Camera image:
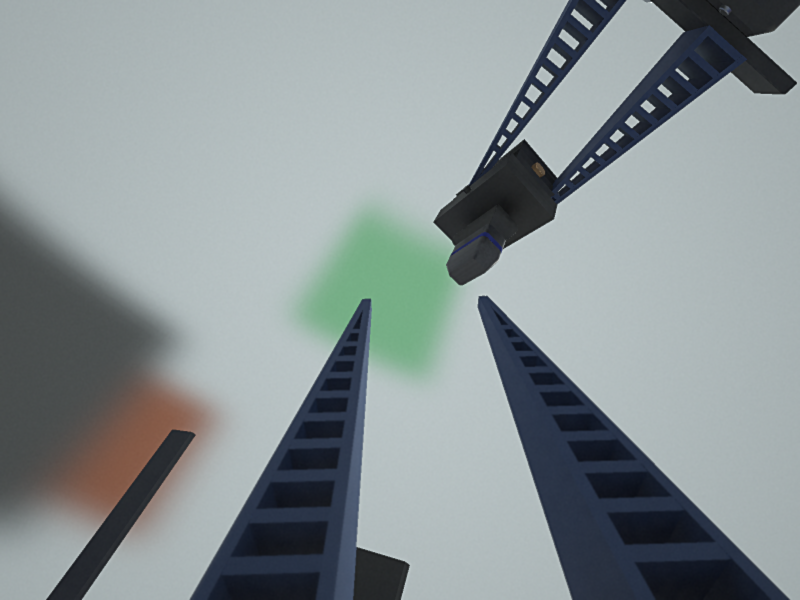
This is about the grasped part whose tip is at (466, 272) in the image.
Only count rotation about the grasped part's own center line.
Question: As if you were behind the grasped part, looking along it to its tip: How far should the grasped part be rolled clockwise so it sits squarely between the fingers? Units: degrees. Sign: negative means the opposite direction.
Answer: 11
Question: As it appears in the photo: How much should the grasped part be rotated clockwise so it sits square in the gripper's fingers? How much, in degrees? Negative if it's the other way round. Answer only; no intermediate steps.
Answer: -11
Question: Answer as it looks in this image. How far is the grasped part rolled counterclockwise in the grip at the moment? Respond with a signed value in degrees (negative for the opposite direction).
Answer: -11
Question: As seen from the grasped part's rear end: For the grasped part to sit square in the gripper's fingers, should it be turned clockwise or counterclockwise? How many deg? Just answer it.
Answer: 11° clockwise
